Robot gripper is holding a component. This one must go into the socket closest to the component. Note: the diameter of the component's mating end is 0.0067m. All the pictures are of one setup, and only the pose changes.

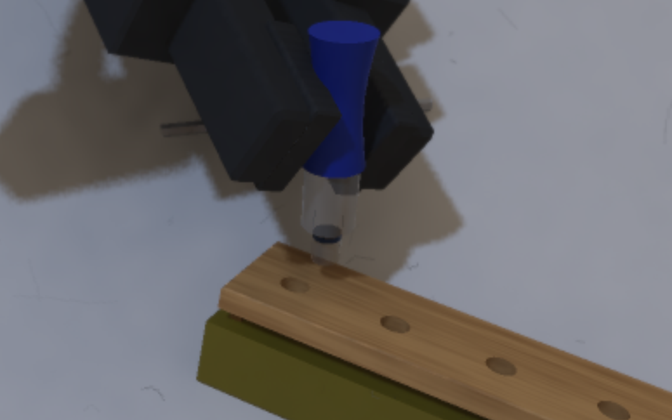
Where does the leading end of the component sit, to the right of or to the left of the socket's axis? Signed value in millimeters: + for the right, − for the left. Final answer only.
5
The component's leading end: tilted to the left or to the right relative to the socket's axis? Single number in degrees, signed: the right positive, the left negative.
8.8
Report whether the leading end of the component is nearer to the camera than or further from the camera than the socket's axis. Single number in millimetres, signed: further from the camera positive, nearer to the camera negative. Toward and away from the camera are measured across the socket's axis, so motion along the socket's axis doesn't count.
7
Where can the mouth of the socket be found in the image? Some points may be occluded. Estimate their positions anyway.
[294, 284]
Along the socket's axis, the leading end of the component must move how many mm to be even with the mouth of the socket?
5 mm

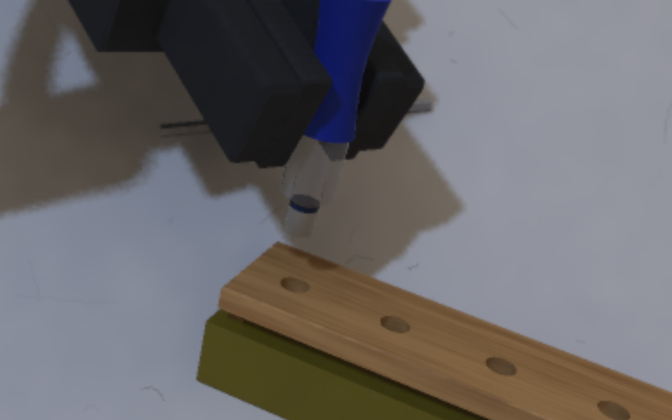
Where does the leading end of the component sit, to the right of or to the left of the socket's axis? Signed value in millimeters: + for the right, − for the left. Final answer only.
-2
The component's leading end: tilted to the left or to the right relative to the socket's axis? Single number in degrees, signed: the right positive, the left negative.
-0.5
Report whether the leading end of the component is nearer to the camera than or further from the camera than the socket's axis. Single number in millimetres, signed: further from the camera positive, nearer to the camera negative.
4
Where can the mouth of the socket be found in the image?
[294, 284]
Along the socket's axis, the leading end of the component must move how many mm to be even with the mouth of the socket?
11 mm

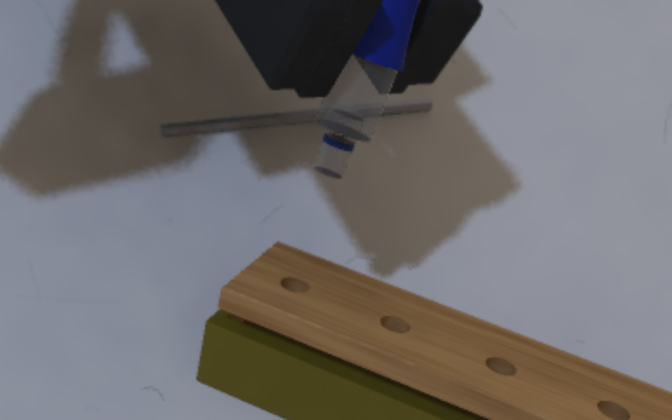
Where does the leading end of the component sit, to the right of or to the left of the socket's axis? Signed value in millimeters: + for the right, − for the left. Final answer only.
1
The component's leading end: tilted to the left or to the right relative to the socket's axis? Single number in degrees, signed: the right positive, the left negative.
-6.3
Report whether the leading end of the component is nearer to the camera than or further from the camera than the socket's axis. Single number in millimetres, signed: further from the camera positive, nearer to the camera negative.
-1
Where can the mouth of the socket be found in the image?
[294, 284]
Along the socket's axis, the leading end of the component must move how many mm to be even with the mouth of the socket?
28 mm

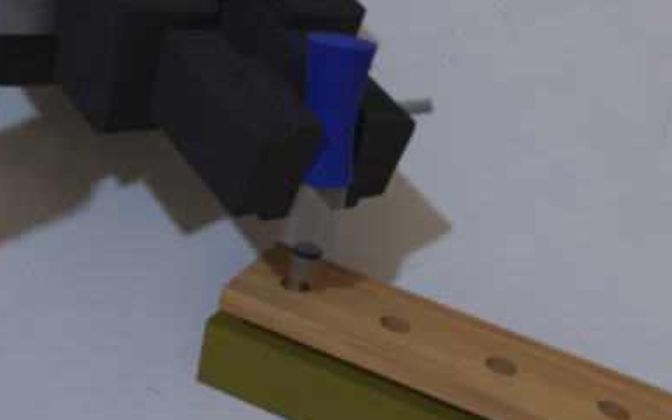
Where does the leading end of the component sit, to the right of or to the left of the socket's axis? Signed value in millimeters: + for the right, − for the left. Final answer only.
1
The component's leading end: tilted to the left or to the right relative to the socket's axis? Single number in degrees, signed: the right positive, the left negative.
4.0
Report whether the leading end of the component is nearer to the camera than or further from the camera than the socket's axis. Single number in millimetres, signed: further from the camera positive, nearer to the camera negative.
-1
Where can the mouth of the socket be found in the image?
[294, 284]
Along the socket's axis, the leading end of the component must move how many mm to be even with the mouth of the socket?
3 mm

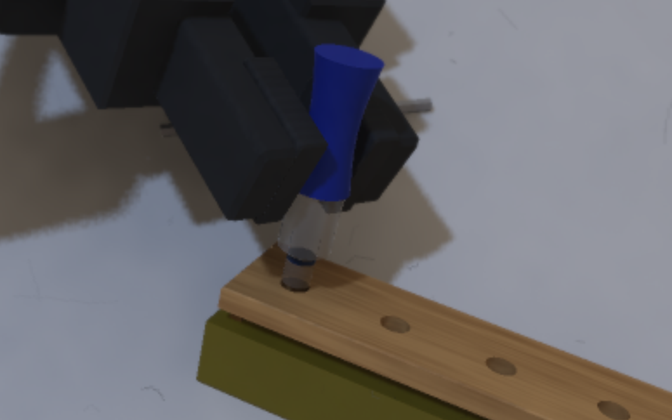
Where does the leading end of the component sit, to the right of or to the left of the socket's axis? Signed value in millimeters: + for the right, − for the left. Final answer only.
0
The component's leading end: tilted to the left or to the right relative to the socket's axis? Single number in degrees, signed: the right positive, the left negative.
0.0
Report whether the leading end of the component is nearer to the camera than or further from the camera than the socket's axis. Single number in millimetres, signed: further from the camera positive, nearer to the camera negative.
0
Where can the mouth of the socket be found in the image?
[294, 284]
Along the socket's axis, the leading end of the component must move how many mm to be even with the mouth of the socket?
1 mm

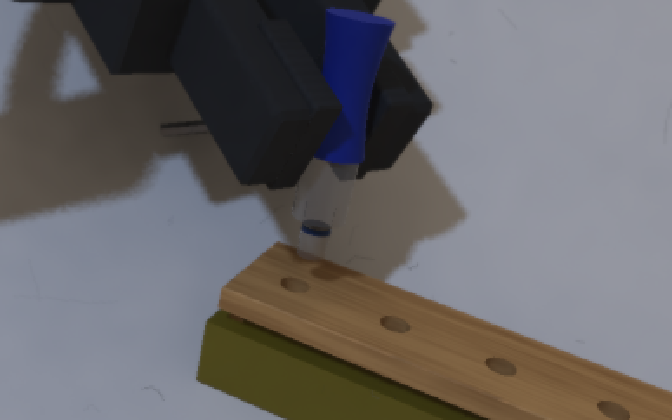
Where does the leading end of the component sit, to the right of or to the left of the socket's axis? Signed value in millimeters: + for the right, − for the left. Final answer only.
2
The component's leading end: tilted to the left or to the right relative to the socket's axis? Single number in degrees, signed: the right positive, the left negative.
1.9
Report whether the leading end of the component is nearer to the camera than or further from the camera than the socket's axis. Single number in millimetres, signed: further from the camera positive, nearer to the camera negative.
3
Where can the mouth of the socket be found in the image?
[294, 284]
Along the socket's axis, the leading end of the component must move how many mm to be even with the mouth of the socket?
7 mm

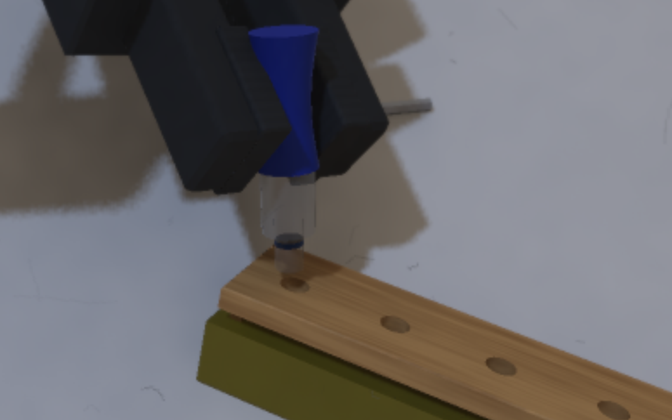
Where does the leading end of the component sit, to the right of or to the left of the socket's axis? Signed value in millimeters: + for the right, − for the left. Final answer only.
-2
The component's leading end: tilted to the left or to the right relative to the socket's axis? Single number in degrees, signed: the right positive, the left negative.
13.8
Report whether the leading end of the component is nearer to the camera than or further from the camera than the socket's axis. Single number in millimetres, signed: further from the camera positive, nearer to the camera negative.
2
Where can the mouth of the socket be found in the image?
[294, 284]
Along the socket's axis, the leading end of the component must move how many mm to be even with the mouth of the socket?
3 mm

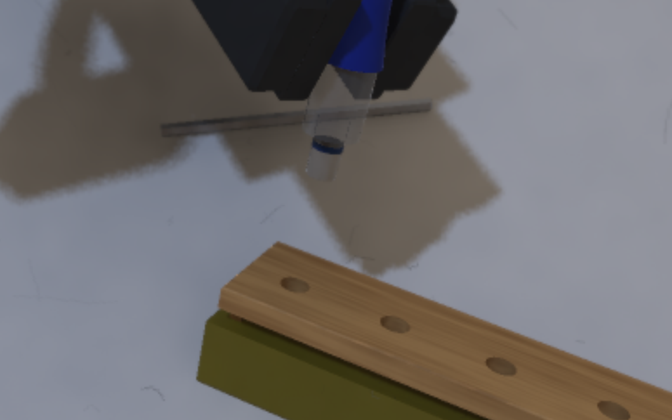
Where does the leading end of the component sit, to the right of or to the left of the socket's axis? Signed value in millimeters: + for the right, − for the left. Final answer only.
0
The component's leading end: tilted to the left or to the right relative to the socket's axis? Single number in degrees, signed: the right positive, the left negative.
-0.1
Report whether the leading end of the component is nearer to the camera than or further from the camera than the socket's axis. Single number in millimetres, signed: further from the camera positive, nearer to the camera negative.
0
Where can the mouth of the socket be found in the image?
[294, 284]
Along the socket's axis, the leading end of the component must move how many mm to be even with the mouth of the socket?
26 mm
